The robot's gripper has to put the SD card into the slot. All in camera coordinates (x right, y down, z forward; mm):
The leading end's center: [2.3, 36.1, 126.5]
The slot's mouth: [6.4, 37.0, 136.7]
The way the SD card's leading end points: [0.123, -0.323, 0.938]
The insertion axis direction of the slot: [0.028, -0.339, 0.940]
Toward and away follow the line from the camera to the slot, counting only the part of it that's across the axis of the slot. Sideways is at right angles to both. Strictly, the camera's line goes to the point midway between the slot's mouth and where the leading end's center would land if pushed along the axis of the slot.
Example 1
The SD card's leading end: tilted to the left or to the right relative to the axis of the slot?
right
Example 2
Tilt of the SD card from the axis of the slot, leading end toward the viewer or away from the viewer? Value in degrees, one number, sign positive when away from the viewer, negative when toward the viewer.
1
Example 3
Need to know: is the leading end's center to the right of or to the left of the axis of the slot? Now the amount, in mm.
left, 3.7 mm
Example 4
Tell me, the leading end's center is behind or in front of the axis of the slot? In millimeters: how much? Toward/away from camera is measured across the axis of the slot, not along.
in front, 4.3 mm
